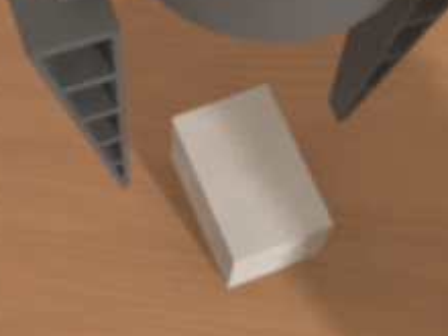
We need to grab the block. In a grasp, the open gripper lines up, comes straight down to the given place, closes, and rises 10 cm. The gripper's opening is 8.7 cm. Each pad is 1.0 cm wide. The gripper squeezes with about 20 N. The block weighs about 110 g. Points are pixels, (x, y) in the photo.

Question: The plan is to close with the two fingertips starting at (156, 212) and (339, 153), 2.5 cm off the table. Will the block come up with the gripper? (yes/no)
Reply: yes
